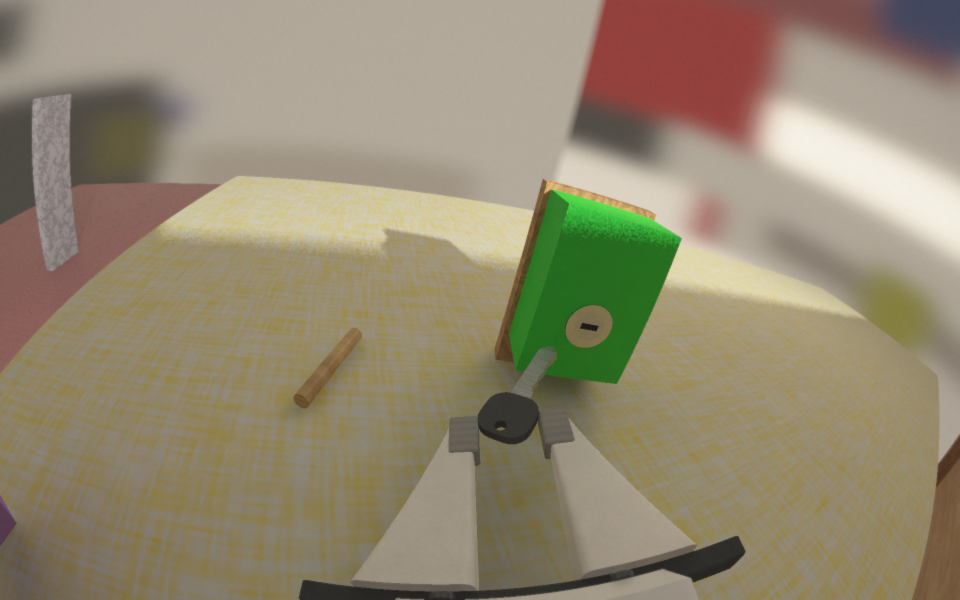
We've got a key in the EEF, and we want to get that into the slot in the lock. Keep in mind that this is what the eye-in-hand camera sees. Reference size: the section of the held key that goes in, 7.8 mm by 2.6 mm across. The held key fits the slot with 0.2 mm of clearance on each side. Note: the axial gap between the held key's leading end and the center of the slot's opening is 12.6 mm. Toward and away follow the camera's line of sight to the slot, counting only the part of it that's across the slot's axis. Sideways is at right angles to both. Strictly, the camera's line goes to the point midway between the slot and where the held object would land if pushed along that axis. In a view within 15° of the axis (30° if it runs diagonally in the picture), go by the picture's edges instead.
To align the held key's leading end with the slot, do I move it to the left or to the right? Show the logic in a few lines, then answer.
Leading end at x=551, y=349, slot at x=589, y=327
Gap along the axis ≈ 12.6 mm
Pushed straight in, it lands at x=545, y=332
Its miss has a component of 42.5 px to the left
Scale that way ≈ 2.34 px/mm
Offset = 42.5 / 2.34 = 18.2 mm
Answer: Right

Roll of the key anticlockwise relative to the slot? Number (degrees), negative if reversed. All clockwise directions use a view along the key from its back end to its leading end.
17

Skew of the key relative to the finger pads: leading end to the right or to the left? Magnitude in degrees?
32° right

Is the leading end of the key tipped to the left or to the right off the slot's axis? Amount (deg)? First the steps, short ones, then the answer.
Leading end at x=551, y=349
30 mm back along its center line: x=518, y=401
If it were straight, that would be at x=567, y=400
The difference has a component of 45.9 px to the left
At about 2.98 px/mm, that's 45.9 / 2.98 = 15.4 mm
Its back end leans asin(15.4 / 30) = 31° that way, so its leading end points to the right
Answer: 31° right

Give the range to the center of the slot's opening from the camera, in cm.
16.2 cm

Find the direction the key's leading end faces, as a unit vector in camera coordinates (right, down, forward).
[0.49, -0.49, 0.72]

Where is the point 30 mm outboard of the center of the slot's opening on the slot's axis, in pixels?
x=611, y=369
